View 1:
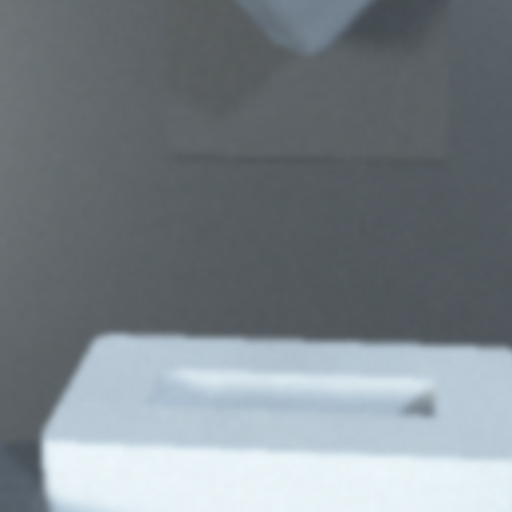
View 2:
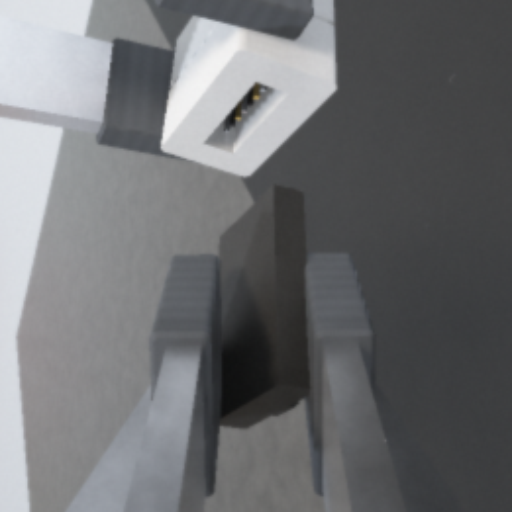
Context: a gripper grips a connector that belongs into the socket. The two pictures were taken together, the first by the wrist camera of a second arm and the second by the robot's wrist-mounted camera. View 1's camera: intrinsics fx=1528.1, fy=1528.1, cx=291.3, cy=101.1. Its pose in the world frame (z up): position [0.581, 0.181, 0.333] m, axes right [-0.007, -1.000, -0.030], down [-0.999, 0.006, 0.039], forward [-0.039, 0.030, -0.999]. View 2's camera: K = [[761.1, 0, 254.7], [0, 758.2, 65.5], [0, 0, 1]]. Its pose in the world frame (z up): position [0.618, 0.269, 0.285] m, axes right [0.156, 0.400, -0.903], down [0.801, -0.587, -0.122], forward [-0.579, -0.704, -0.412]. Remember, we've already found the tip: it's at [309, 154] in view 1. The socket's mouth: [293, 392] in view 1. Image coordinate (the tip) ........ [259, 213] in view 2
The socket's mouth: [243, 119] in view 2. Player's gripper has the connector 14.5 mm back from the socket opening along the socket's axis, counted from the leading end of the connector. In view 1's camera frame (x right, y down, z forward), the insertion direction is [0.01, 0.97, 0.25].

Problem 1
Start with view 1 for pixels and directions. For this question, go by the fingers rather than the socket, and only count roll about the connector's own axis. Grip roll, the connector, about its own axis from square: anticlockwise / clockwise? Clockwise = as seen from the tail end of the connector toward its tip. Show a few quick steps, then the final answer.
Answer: Across its tip, its midline runs from [174, 152] to [446, 156]
Square in the fingers, that would run from [180, 167] to [430, 142]
So it's rolled about 27° clockwise
Final answer: clockwise

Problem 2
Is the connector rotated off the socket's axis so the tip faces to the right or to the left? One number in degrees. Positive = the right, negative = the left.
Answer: 0

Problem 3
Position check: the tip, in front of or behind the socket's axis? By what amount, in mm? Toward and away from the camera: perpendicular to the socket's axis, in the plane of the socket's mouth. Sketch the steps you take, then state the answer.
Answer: View 1: tip at [309, 154], socket at [293, 392]
View 2: tip at [259, 213], socket at [243, 119]
Let g be the gap along the axis, d the offset away from view 1's camera, and s the offset to the right in view 1
s ≈ 1.1 mm
In view 1 it looks 14.6 mm out along the axis: 0.9 g + 0.43 d = 14.6
In view 2 it looks 3.0 mm across the axis (right is positive): 0.94 d - 0.33 s = 3.0
Solving: g = 14.5 mm, d = 3.6 mm
Final answer: behind, 3.6 mm

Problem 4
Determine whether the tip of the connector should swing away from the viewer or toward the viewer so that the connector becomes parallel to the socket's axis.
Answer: away

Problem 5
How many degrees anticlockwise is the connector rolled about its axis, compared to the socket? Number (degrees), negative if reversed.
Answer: 1

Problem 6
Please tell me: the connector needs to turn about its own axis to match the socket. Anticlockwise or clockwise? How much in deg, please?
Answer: clockwise, 1 degree
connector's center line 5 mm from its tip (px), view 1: [309, 75]
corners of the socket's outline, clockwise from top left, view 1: [160, 369], [436, 379], [435, 417], [144, 405]
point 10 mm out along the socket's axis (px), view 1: [291, 241]
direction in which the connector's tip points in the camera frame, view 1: [0.00, 0.98, 0.20]
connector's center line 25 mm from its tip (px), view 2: [261, 402]
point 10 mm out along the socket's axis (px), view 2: [240, 176]
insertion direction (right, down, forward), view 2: [0.04, -0.76, 0.65]
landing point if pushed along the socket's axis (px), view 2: [263, 129]
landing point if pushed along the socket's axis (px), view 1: [310, 368]

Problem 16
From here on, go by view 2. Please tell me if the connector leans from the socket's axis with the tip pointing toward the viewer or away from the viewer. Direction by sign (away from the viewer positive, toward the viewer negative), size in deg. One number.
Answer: -1

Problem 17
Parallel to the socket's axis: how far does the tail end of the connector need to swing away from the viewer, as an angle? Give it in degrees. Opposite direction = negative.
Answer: -1

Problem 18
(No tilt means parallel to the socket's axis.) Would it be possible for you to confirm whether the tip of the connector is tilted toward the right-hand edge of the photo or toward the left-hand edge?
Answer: It is tilted toward the left-hand edge.

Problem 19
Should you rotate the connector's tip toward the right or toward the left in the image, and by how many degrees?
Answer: Toward the right, 3°

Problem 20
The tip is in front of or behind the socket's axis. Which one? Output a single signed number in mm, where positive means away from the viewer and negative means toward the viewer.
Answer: 2.3

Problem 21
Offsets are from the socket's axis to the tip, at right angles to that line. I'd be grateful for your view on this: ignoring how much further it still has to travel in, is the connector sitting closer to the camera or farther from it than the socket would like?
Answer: farther
